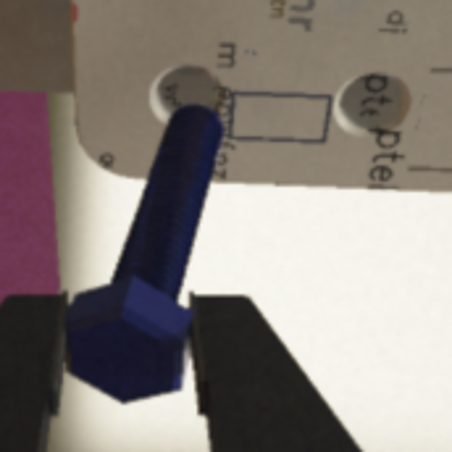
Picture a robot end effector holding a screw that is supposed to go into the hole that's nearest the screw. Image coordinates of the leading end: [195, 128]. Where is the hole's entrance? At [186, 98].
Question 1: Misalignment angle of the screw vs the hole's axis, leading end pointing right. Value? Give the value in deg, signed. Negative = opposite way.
8

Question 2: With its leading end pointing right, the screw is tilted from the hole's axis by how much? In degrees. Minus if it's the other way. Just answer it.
8

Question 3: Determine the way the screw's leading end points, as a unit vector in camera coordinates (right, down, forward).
[0.21, -0.65, 0.73]

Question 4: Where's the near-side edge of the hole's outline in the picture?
[188, 70]

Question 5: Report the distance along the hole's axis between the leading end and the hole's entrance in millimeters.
7 mm

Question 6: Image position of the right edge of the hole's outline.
[218, 99]

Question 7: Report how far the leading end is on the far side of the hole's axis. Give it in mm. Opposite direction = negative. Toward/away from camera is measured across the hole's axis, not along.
0

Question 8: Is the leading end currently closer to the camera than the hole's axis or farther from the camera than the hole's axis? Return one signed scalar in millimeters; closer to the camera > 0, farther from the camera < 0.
0

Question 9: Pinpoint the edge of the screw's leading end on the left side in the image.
[167, 124]

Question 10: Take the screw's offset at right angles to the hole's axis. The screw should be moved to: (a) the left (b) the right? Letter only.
a

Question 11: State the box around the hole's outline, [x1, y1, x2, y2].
[155, 70, 218, 124]

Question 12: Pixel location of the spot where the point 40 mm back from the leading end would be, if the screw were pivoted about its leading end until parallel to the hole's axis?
[187, 336]

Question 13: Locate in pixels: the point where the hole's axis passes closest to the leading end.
[185, 124]

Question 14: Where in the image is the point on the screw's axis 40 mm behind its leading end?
[132, 328]

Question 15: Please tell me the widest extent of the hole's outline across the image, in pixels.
63 px

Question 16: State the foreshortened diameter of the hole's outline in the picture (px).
54 px

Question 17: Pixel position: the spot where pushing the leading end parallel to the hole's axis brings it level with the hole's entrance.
[197, 101]

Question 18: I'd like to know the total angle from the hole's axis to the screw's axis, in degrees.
8°
